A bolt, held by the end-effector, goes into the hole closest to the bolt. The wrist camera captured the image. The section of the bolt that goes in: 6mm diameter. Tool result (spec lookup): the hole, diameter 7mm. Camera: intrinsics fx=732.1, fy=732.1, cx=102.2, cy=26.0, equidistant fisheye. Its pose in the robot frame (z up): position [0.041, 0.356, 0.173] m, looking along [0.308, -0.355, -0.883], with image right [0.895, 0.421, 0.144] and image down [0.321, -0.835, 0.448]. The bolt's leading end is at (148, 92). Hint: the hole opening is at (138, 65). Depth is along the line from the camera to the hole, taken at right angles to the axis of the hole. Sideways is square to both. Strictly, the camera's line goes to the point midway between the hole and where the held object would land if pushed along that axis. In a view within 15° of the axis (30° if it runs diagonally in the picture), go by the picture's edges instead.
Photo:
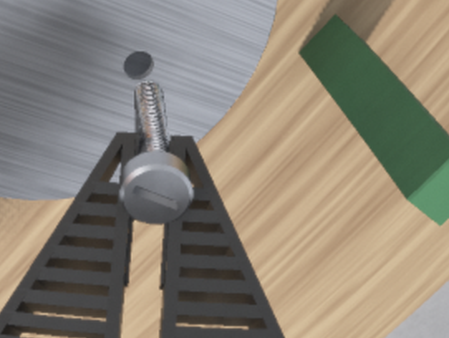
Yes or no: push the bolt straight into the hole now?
No. Tilt the bolt's back end 10° right and 7° away from the camera, pivoting on its tip. Move the bolt 0.11 cm right and 0.19 cm away from the camera. Then slide it straight in.
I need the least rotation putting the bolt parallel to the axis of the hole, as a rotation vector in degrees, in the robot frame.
[-4, 12, -1]
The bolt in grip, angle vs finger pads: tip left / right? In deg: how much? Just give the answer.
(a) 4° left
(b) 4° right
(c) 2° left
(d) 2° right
a
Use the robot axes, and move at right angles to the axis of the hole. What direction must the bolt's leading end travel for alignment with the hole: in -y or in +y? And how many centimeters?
-y, 0.02 cm
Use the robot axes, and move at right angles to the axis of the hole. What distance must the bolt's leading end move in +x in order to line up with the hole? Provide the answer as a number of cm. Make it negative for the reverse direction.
0.22
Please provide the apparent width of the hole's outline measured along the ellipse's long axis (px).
31 px
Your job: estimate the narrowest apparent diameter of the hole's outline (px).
28 px
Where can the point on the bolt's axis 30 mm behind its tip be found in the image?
(154, 167)
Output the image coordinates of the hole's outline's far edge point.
(145, 77)
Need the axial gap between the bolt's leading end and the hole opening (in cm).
1.62 cm
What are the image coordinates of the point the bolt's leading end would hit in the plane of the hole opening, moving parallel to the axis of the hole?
(130, 61)
